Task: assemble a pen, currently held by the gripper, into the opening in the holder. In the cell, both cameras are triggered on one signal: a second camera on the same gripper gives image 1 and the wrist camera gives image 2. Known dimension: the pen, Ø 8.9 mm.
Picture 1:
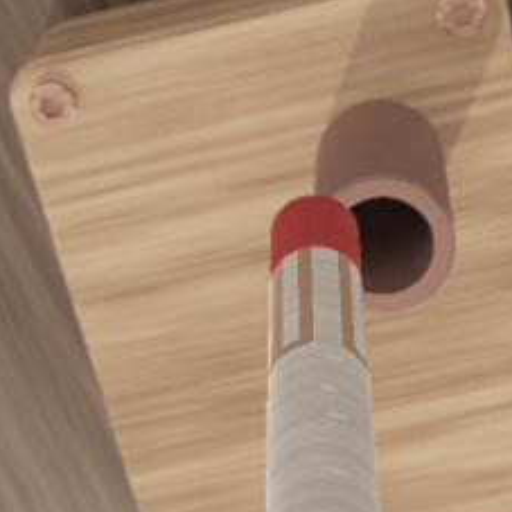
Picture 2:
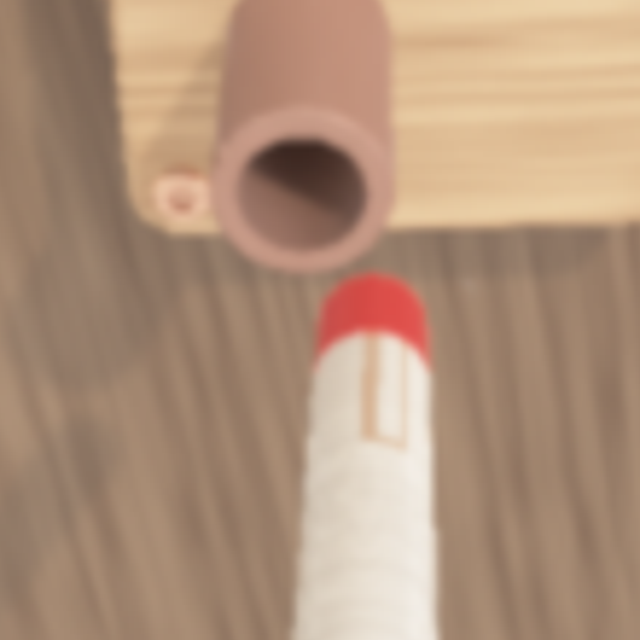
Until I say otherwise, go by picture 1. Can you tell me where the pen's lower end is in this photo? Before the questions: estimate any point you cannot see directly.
(314, 229)

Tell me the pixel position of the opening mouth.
(382, 246)

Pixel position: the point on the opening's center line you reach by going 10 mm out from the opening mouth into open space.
(383, 279)

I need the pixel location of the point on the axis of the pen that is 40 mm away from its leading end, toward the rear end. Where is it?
(320, 450)

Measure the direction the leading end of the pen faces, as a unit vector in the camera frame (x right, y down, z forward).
[-0.03, -0.53, 0.85]

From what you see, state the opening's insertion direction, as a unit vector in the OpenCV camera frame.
[0.01, -0.42, 0.91]

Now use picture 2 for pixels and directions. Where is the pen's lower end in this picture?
(372, 319)

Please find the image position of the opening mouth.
(302, 194)

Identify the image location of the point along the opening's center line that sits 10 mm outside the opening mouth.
(299, 255)

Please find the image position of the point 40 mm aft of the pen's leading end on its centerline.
(366, 570)

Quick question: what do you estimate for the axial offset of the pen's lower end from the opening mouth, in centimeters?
0.94 cm

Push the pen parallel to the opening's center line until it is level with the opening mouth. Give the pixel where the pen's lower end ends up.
(371, 260)

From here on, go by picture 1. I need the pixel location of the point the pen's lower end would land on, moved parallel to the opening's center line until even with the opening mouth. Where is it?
(316, 200)

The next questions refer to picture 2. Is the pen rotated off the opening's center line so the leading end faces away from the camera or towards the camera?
Away

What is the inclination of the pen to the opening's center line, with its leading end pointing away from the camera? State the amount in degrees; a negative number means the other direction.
7.7

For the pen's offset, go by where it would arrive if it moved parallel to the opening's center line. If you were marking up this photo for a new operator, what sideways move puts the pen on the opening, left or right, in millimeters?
Left, 6.1 mm

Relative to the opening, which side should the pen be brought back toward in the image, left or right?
Left

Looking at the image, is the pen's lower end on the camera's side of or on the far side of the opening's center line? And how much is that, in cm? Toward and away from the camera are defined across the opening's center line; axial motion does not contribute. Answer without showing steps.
Far side, 0.63 cm
